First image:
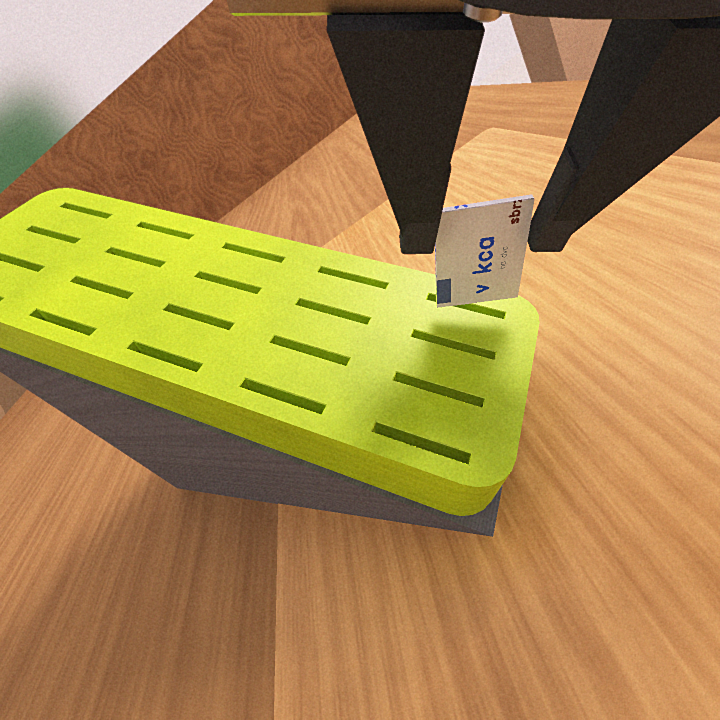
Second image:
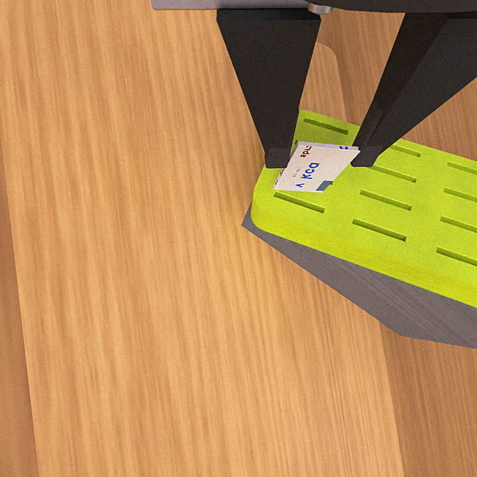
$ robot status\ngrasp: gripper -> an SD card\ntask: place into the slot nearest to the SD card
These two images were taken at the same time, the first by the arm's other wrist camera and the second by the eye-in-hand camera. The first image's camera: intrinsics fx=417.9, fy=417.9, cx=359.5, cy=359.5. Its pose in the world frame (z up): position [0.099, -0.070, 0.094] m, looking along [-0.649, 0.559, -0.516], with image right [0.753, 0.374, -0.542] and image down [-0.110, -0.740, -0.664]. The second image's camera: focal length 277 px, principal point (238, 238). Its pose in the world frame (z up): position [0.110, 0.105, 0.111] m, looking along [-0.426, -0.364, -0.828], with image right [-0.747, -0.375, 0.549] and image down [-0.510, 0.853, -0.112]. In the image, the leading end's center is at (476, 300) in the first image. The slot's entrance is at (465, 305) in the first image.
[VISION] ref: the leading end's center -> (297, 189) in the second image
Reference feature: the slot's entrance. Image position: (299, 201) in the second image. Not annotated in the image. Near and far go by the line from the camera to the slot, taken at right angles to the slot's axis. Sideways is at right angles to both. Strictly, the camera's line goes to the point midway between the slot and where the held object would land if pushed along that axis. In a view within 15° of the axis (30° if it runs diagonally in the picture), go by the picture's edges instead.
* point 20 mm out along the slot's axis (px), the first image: (478, 254)
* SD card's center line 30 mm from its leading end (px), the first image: (483, 210)
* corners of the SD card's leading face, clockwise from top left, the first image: (436, 303), (515, 293), (517, 297), (437, 308)
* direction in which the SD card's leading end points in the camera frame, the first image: [0.15, 0.65, 0.75]
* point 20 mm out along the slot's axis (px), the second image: (310, 178)
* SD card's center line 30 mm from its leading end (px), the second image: (327, 149)
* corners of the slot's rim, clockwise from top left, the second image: (275, 191), (325, 207), (323, 213), (273, 196)
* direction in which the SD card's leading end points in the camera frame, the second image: [-0.16, 0.32, 0.93]
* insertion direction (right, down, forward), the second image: [-0.02, 0.38, 0.93]
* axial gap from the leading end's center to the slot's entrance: 5.5 mm
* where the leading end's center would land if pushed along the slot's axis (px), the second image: (295, 195)
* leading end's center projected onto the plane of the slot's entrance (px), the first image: (472, 313)
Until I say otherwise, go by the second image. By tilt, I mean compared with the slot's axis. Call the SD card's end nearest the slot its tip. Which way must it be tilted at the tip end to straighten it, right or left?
right
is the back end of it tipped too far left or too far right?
right
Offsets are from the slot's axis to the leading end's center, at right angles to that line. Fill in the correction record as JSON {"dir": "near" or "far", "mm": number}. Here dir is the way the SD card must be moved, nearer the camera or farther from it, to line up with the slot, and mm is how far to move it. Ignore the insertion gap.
{"dir": "near", "mm": 2.6}
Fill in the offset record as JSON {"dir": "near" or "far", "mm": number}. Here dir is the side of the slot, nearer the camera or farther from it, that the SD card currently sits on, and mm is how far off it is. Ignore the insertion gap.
{"dir": "far", "mm": 2.6}
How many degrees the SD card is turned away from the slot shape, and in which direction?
22.7° counterclockwise
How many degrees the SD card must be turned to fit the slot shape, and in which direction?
22.7° clockwise
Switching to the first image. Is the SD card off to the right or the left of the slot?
It's off to the right.
